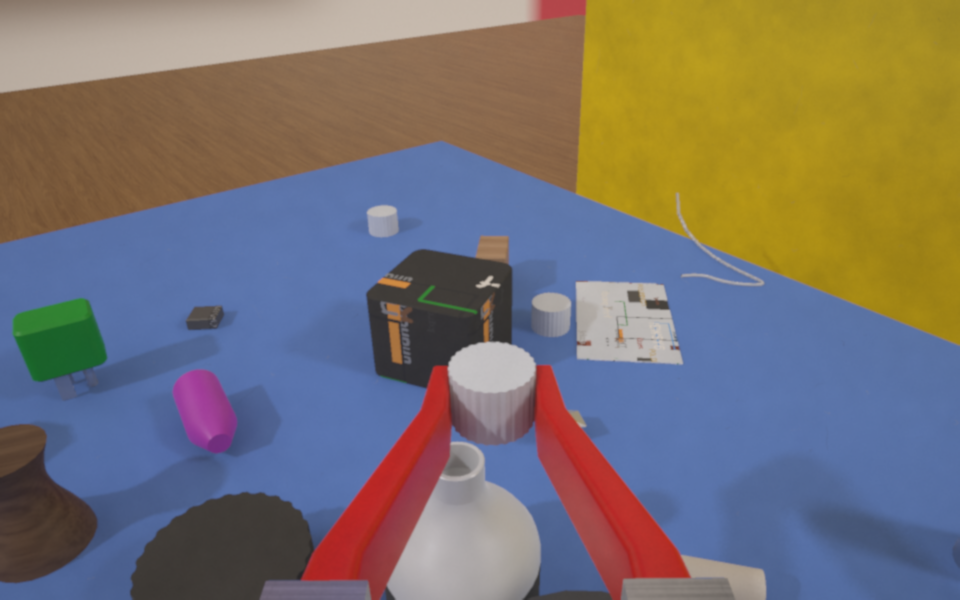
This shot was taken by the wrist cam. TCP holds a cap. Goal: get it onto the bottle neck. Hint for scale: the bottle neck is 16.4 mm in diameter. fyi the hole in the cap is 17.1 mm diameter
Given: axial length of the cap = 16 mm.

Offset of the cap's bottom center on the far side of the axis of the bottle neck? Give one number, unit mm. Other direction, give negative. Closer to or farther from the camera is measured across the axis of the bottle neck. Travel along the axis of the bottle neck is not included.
-12.1

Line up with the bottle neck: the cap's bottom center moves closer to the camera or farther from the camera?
farther
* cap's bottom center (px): (492, 417)
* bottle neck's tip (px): (456, 460)
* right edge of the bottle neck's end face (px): (484, 459)
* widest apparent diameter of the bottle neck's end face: 56 px
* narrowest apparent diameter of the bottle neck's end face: 39 px
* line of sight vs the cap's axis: 50°
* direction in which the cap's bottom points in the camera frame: [0.02, 0.87, 0.50]
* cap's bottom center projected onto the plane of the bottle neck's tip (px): (493, 489)
